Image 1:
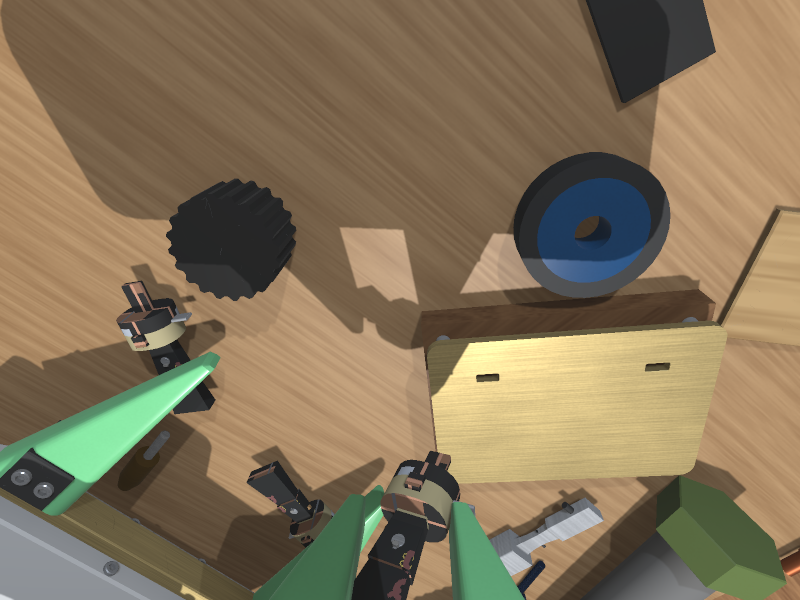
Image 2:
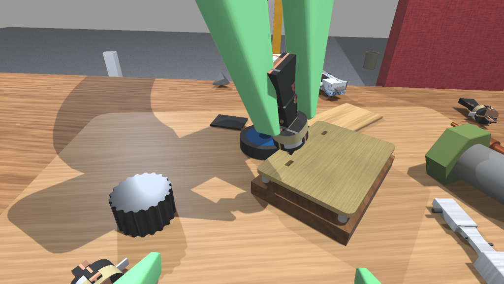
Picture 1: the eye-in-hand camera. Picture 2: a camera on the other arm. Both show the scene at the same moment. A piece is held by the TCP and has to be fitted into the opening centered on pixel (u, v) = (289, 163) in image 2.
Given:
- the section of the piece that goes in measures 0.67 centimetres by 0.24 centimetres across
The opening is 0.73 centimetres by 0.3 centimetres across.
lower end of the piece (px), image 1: [440, 455]
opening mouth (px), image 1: [487, 378]
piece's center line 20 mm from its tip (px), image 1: [415, 512]
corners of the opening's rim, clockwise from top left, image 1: [476, 375], [499, 373], [499, 381], [476, 382]
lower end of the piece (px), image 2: [292, 150]
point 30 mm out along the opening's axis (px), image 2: [293, 122]
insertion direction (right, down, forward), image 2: [-0.02, 0.85, 0.52]
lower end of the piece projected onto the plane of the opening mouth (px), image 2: [288, 182]
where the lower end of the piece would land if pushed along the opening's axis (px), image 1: [438, 404]

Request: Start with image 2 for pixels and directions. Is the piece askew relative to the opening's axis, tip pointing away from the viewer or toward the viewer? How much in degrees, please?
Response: away, 19 degrees

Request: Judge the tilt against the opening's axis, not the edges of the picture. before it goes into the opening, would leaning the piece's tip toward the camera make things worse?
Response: no

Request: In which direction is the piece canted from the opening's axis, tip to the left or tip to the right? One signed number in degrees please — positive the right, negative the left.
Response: 9

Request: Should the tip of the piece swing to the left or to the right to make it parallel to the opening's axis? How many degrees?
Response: left, 9 degrees

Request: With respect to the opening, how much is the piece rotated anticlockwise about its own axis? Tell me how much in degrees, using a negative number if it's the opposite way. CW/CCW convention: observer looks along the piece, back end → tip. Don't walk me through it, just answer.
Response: 0

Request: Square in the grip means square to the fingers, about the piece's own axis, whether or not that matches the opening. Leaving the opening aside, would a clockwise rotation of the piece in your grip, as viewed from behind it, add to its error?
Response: No

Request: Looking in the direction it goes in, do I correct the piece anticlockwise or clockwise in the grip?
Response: clockwise

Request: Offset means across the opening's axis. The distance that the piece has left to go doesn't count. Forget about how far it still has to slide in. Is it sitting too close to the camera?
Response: Yes
